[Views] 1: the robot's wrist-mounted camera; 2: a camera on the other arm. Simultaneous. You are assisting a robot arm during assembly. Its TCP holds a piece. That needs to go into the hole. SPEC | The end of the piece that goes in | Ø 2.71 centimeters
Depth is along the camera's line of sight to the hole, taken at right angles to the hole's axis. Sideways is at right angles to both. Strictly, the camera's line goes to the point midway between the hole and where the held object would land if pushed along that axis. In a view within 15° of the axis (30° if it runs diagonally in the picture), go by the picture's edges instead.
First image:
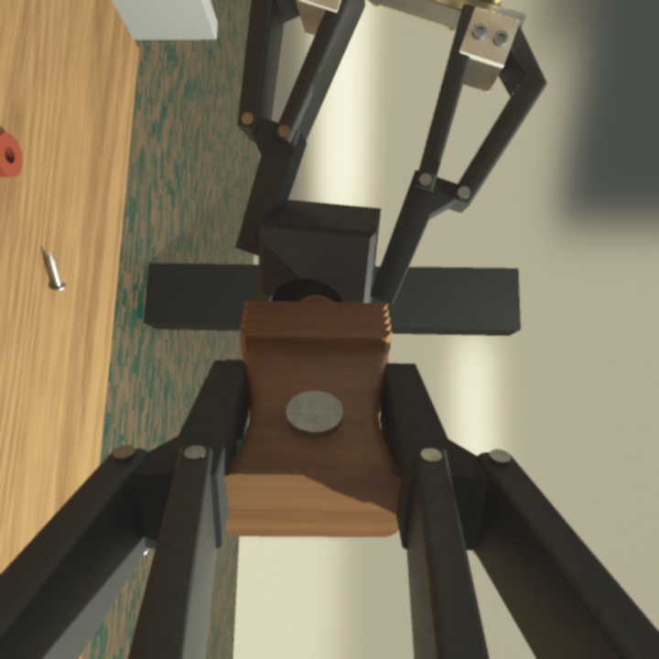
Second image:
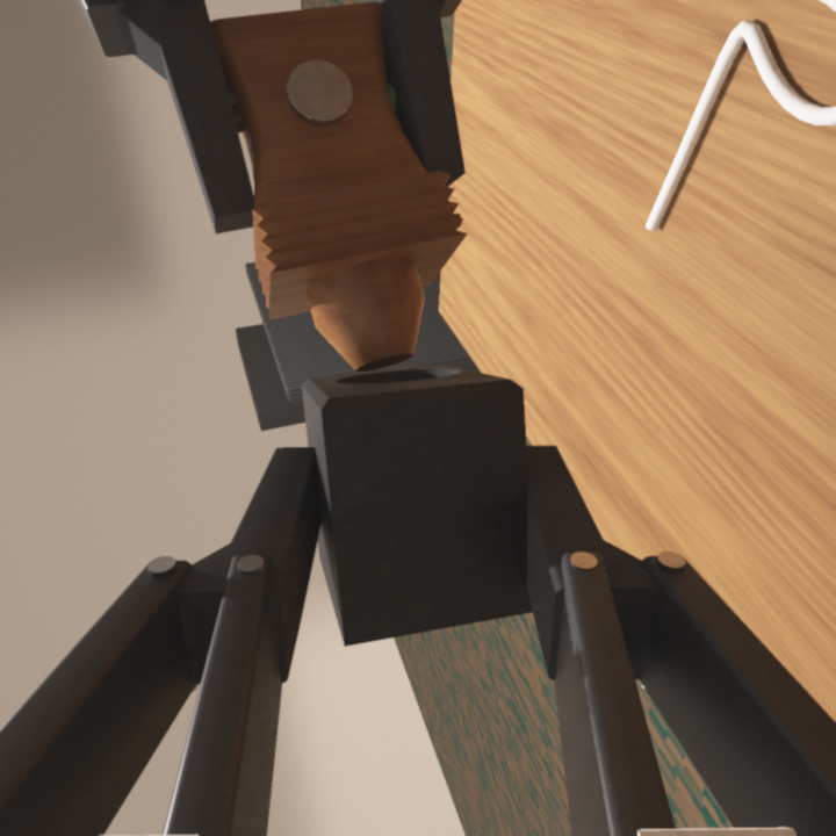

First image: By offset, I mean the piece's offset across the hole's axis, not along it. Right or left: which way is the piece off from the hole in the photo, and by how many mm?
Right, 2.2 mm
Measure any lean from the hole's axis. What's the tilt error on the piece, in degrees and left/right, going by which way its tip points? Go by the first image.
12.5° left
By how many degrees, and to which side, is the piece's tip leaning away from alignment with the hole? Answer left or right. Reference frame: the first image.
12.5 degrees, left
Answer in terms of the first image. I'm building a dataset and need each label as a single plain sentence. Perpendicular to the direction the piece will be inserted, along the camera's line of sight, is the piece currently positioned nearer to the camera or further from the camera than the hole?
It is positioned nearer to the camera.
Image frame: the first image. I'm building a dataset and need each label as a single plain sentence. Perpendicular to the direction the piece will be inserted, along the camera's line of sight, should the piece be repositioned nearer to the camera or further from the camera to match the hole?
It should be repositioned further from the camera.
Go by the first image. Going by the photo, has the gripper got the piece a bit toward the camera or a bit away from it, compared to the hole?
A bit toward the camera, 5.7 mm.
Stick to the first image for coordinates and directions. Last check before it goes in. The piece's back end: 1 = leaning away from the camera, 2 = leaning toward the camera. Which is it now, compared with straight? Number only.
1
